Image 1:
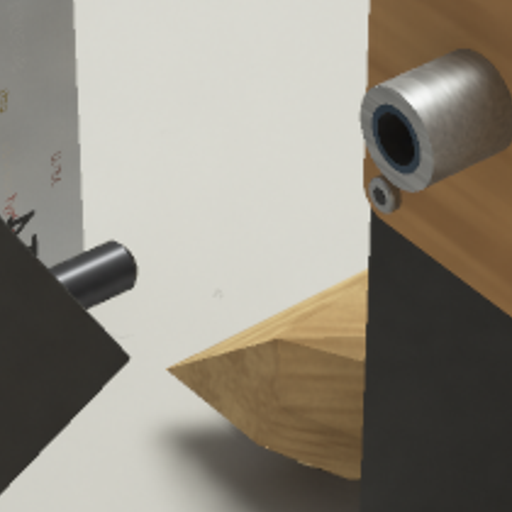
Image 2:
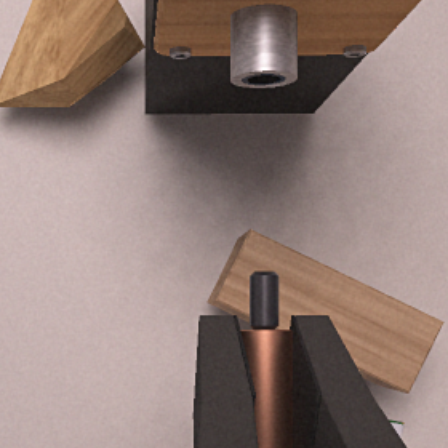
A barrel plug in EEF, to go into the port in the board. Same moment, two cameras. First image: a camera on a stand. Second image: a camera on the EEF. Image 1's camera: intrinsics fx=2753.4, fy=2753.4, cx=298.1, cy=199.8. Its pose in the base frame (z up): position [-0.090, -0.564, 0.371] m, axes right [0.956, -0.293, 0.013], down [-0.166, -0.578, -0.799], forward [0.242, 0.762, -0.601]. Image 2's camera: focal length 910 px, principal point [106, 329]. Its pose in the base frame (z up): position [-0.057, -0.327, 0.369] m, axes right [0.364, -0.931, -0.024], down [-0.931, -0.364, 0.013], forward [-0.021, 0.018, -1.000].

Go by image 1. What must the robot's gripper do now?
It's lined up and straight, so slide it straight in.
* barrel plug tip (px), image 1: [126, 261]
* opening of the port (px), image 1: [396, 139]
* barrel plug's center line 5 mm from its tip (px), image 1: [86, 280]
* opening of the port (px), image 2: [263, 79]
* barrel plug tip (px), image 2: [264, 271]
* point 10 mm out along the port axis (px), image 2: [263, 132]
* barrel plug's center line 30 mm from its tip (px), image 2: [264, 430]
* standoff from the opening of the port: 36.2 mm
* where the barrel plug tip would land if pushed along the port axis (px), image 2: [264, 79]
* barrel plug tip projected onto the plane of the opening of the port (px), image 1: [396, 136]
